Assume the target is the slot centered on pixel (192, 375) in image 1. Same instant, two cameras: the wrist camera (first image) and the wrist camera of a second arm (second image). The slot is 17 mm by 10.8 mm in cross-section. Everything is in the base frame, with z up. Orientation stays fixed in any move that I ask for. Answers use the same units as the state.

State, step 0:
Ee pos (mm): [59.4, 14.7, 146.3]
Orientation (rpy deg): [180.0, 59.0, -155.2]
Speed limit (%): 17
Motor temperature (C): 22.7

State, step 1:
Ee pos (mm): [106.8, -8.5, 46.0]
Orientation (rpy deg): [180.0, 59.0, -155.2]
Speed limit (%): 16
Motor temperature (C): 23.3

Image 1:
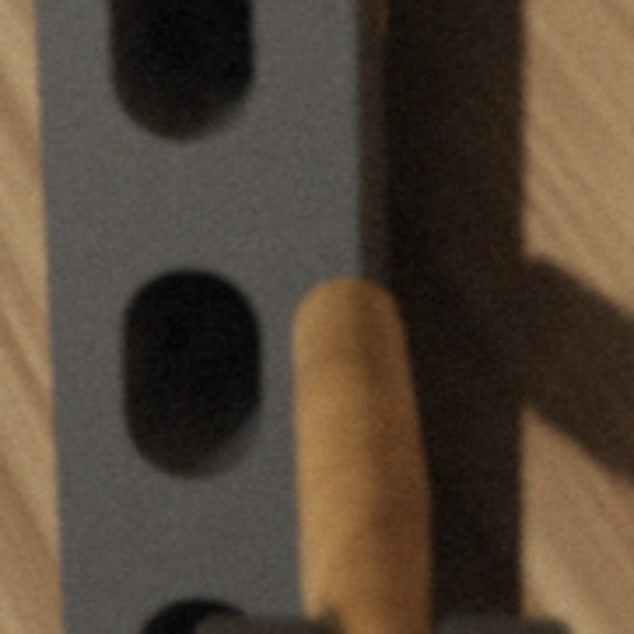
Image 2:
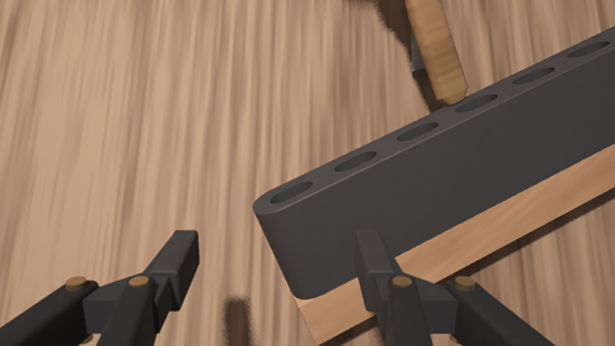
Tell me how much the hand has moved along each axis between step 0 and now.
[47.4, -23.2, -100.3]
